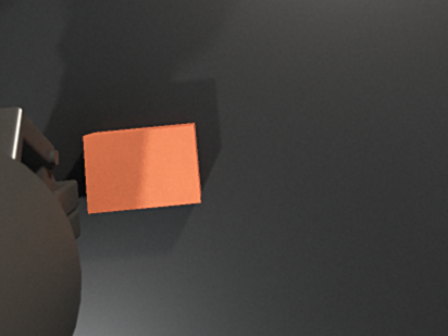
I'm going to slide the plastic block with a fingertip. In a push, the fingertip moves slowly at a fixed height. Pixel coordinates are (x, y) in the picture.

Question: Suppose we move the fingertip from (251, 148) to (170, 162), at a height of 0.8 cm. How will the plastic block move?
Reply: It slides along with almost no turn.
